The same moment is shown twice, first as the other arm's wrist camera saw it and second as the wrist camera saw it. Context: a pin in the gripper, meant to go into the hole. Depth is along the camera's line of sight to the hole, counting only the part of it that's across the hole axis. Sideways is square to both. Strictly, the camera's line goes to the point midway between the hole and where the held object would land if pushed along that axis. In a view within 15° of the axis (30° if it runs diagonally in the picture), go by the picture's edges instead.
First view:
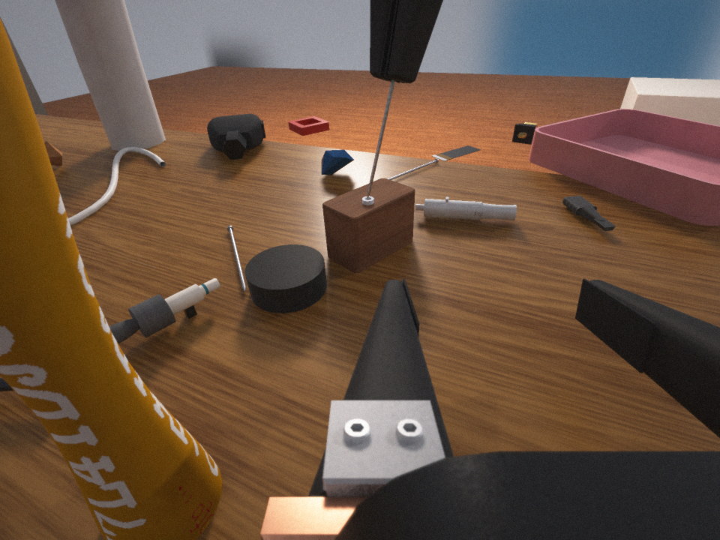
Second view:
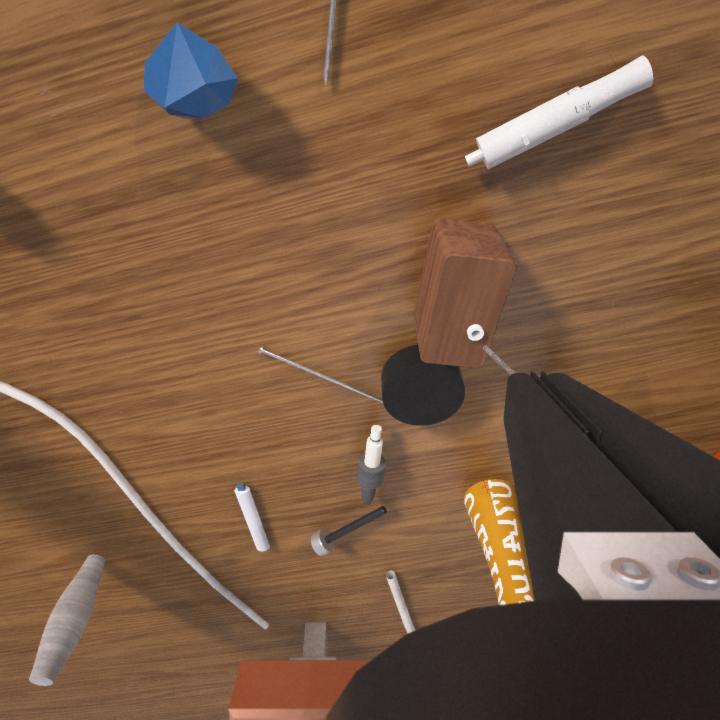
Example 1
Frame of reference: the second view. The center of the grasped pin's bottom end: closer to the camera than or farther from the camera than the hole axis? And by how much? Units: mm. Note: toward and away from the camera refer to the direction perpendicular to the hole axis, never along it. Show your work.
The second view: tip at (483, 346), hole at (475, 334)
The first view: tip at (367, 198), hole at (368, 198)
Let g be the gap along the axis, d the offset away from the second view's camera, and s the offset to the right in the second view
s ≈ 1.3 mm
In the second view it looks 5.3 mm out along the axis: 0.58 g + 0.81 d = 5.3
In the first view it looks 0.2 mm out along the axis: 0.91 g - 0.4 d - 0.12 s = 0.2
Solving: g = 2.5 mm, d = 4.8 mm
Answer: farther, 4.8 mm
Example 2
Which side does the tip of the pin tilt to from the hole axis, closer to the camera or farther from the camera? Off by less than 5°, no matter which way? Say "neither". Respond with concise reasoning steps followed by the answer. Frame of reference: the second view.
Tip at (483, 346)
30 mm back along its center line: (506, 367)
If it were straight, that would be at (500, 396)
The difference has a component of 22.0 px closer to the camera
At about 2.25 px/mm, that's 22.0 / 2.25 = 9.8 mm
Its rear end leans asin(9.8 / 30) = 19° that way, so its tip points farther from the camera
Answer: farther
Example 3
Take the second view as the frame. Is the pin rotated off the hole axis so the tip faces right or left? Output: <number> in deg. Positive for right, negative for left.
-9
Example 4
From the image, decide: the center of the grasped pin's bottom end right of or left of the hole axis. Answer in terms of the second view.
right
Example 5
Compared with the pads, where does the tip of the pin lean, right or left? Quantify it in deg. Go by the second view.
left, 1°
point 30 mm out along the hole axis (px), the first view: (366, 141)
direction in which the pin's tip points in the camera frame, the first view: [-0.21, 0.92, 0.33]
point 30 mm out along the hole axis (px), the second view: (492, 383)
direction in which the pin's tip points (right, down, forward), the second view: [-0.02, -0.27, 0.96]
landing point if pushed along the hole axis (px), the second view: (482, 342)
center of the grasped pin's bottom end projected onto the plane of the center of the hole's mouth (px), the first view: (367, 202)
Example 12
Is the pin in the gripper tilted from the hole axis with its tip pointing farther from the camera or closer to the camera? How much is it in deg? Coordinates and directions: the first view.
closer, 16°
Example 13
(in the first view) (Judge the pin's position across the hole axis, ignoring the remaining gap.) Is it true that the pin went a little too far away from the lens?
No
